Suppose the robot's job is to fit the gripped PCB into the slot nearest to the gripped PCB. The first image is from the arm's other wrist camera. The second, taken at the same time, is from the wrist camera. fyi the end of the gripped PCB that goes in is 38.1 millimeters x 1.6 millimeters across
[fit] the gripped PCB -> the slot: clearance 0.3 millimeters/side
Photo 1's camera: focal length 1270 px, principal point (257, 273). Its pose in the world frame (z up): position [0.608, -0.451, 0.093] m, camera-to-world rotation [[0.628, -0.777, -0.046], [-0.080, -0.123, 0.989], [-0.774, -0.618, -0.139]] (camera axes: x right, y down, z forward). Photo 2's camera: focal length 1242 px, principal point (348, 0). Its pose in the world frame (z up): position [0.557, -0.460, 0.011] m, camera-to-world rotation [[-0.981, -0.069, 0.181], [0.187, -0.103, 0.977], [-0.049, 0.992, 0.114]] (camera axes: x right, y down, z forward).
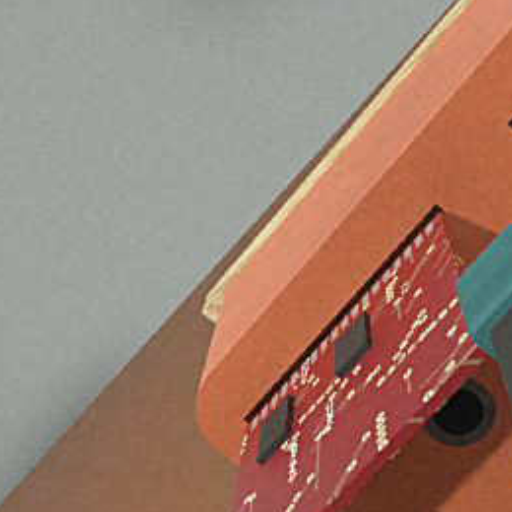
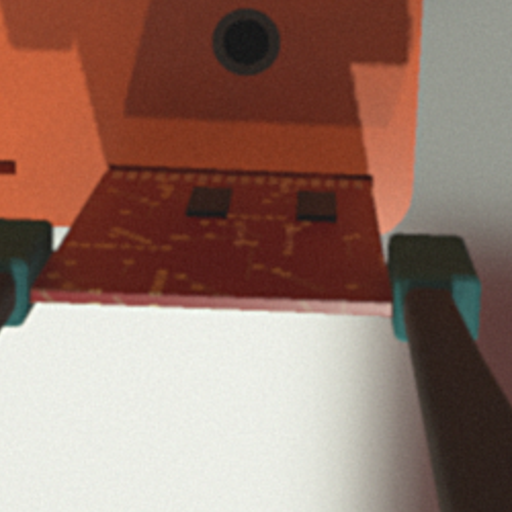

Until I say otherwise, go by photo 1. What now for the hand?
It's lined up and straight, so push it straight in.
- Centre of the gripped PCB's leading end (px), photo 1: (344, 326)
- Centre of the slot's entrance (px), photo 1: (343, 319)
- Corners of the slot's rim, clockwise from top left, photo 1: (435, 203), (449, 214), (255, 429), (242, 419)
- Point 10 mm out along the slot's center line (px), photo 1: (343, 346)
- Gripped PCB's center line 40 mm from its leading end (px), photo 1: (345, 459)
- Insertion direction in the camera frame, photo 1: [0.06, -0.29, 0.96]
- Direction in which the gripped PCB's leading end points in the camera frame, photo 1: [0.06, -0.28, 0.96]
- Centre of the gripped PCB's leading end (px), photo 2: (238, 181)
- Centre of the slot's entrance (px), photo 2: (240, 176)
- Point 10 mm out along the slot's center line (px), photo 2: (236, 195)
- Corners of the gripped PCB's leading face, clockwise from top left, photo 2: (105, 170), (370, 180), (370, 191), (105, 181)
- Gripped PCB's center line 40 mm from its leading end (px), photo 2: (218, 276)
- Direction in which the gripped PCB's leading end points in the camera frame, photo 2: [-0.03, -0.12, 0.99]
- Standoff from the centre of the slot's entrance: 2.7 mm
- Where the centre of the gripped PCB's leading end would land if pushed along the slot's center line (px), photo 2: (239, 176)
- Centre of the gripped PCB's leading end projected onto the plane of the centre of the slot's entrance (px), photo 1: (344, 319)
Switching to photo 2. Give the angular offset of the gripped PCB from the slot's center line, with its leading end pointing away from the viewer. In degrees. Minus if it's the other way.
-0.4
